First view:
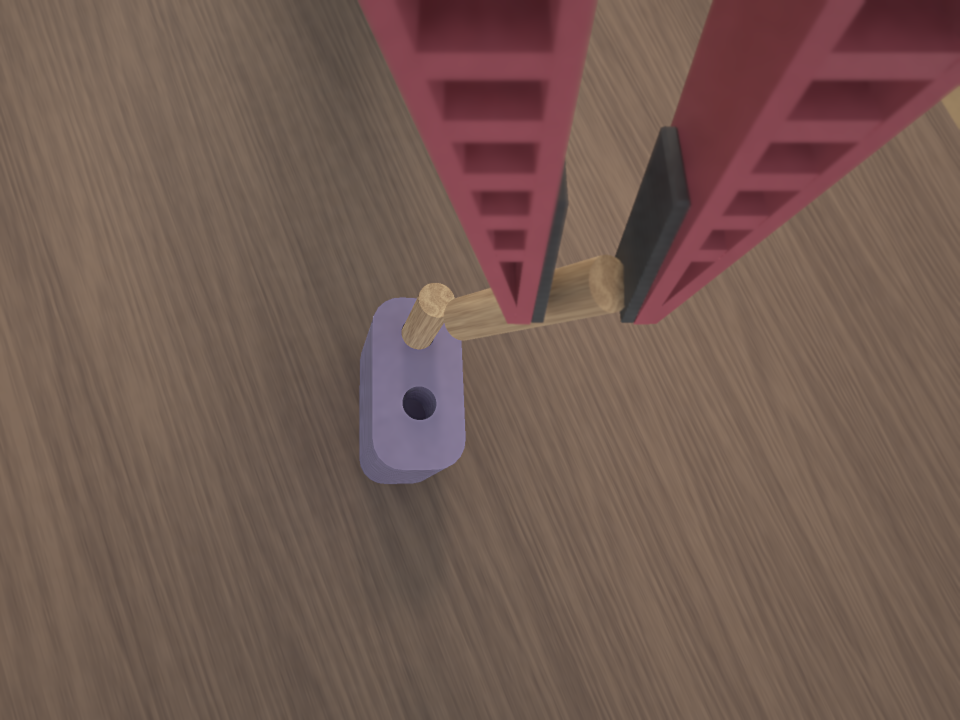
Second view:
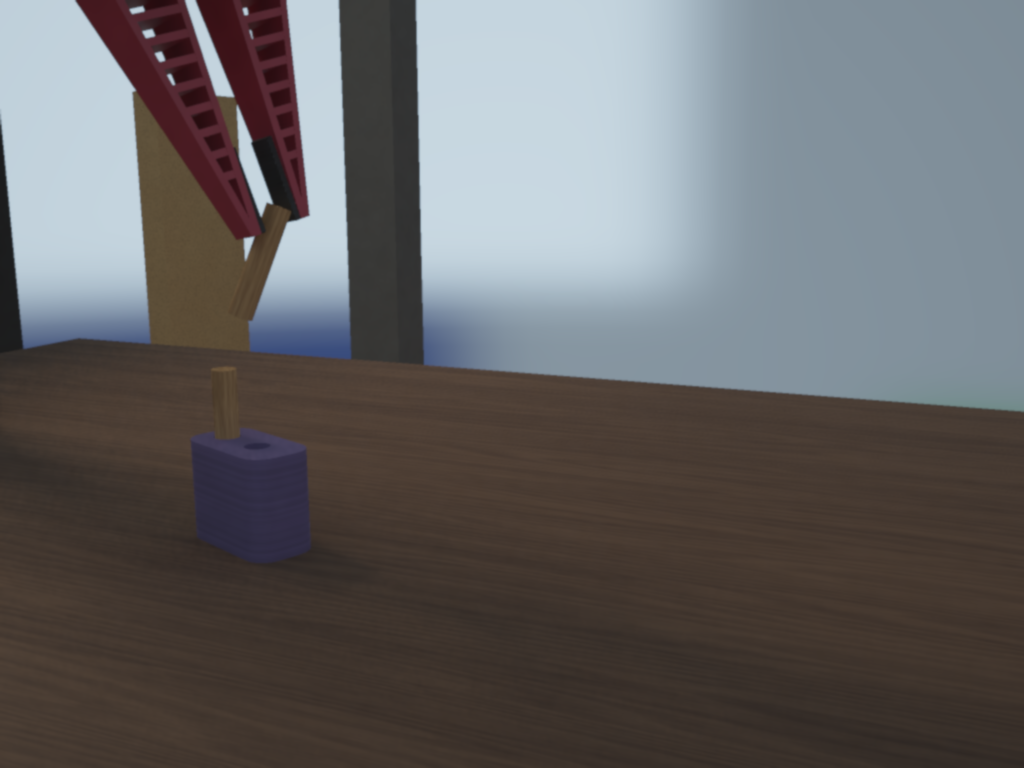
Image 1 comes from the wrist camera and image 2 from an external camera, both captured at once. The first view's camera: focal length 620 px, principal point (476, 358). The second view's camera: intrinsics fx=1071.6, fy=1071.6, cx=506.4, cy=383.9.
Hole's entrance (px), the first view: (419, 403)
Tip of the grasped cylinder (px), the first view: (462, 319)
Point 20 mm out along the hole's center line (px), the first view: (434, 385)
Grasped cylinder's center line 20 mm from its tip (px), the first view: (522, 304)
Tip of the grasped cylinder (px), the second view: (239, 316)
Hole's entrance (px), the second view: (257, 446)
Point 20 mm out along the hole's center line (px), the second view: (254, 392)
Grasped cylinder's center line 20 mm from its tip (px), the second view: (258, 264)
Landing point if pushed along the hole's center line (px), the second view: (247, 442)
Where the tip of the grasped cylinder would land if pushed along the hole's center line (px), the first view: (421, 375)

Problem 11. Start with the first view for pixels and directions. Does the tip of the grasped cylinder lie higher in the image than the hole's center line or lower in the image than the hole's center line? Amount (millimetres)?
7.9 mm higher

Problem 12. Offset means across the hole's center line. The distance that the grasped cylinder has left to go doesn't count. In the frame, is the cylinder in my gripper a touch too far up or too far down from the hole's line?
up

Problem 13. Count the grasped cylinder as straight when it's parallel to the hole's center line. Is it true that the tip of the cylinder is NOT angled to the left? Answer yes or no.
no

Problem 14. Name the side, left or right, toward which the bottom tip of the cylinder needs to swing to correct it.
right

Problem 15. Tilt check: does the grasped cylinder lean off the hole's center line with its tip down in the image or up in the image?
Up
